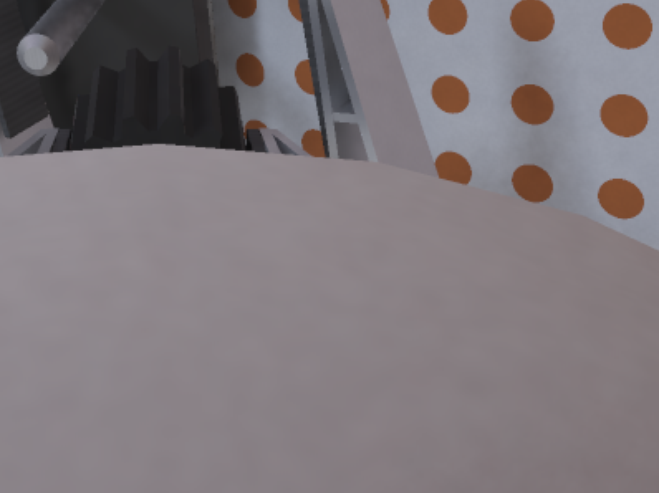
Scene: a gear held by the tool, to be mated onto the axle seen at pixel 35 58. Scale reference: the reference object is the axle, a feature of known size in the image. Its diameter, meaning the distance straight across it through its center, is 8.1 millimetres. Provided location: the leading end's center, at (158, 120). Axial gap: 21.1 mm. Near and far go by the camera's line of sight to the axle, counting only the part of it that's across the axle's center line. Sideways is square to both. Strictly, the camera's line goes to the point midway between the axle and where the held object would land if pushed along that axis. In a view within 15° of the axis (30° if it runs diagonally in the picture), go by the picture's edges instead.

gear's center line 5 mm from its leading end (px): (158, 137)
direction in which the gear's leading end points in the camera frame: [0.00, -0.54, 0.84]
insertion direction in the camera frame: [0.16, -0.43, 0.89]
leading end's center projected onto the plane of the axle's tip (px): (177, 73)
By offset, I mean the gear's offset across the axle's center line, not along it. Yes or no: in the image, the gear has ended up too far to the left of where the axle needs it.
No
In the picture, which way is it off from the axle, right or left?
right
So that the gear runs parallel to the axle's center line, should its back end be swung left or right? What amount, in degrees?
11° left
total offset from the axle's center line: 25.8 mm
